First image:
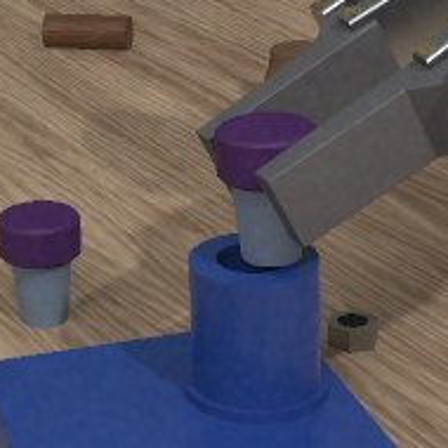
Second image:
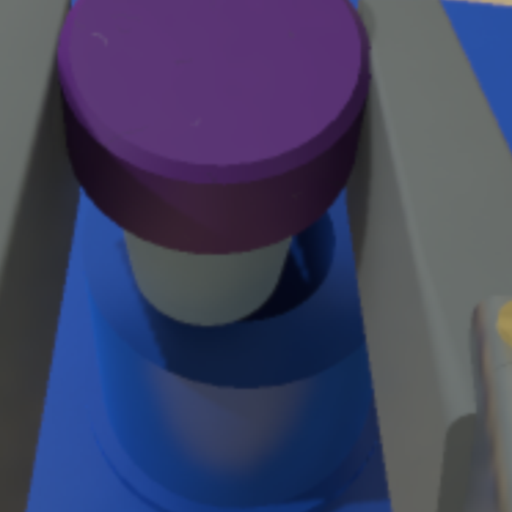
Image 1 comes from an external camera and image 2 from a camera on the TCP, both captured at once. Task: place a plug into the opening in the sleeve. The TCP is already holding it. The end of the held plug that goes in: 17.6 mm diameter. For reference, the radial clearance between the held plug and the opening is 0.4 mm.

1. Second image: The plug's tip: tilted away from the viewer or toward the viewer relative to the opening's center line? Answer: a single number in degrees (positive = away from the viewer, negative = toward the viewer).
-1.0
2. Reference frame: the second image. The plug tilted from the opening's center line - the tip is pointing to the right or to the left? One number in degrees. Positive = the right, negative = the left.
-1.1
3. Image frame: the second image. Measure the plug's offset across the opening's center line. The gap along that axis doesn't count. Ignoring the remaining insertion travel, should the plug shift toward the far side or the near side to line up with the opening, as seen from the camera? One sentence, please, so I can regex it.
It should shift toward the far side.
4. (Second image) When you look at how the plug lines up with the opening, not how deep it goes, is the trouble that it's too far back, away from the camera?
No
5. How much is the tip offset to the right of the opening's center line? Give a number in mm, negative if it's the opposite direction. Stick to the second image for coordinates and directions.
-4
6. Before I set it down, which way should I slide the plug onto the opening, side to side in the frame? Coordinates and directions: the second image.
Right
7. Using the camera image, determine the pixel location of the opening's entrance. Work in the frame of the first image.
(253, 257)
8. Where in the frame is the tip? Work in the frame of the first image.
(271, 254)
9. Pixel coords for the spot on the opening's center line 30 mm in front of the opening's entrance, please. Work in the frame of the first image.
(250, 144)
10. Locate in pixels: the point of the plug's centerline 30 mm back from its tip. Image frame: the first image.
(266, 140)
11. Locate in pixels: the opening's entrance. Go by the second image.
(243, 238)
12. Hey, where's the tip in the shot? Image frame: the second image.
(206, 258)
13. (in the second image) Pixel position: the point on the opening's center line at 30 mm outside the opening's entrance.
(252, 57)
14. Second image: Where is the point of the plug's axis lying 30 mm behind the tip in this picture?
(214, 71)
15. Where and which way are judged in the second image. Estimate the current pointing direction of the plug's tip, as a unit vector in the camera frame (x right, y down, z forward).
[-0.04, 0.59, 0.80]
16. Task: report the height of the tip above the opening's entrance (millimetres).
2 mm
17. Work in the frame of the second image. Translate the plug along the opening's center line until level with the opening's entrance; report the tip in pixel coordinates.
(206, 266)
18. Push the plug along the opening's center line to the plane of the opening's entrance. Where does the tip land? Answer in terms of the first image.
(271, 260)
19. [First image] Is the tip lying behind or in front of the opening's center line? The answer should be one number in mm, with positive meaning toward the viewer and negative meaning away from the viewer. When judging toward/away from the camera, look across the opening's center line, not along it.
2
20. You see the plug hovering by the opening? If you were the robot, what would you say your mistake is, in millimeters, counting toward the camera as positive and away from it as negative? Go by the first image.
+2 mm
